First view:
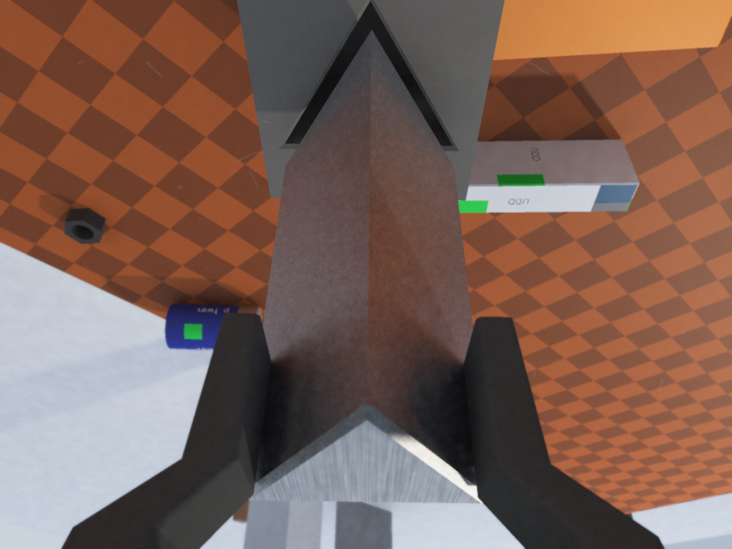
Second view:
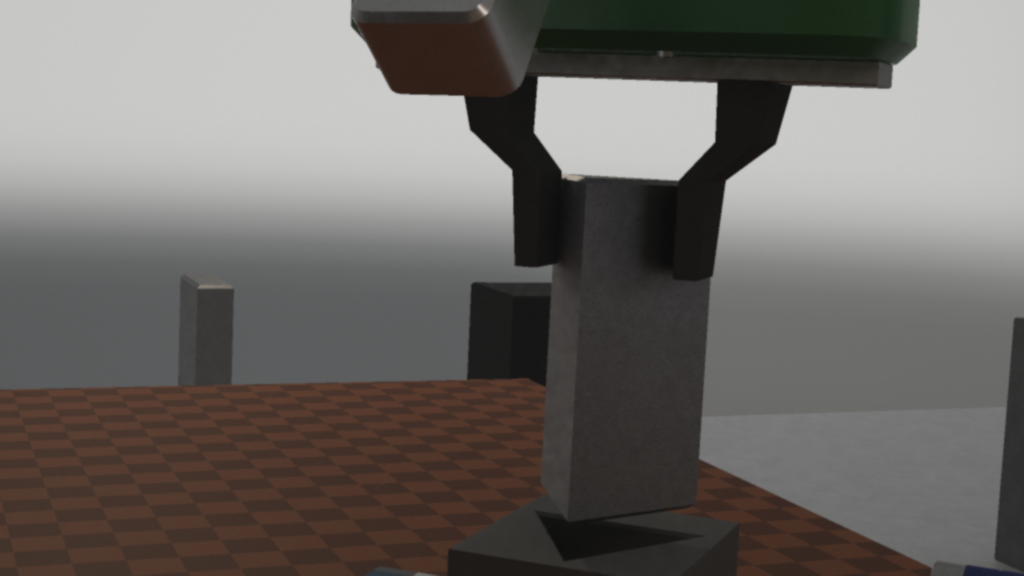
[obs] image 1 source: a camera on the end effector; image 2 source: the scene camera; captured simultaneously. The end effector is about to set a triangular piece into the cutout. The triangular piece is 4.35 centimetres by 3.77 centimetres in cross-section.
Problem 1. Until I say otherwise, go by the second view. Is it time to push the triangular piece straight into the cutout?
Yes. It's lined up and straight, so slide it straight in.
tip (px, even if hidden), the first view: (370,124)
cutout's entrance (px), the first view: (369,105)
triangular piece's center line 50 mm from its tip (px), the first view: (368,294)
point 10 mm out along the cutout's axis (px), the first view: (368,131)
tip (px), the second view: (601,506)
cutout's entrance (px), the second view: (600,535)
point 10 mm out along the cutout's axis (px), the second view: (602,497)
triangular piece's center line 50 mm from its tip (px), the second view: (612,314)
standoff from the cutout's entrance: 7.5 mm
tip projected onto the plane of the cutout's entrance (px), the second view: (599,534)
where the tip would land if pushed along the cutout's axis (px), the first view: (370,106)

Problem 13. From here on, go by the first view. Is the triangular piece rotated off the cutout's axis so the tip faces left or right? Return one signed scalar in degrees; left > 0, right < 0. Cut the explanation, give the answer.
0.1
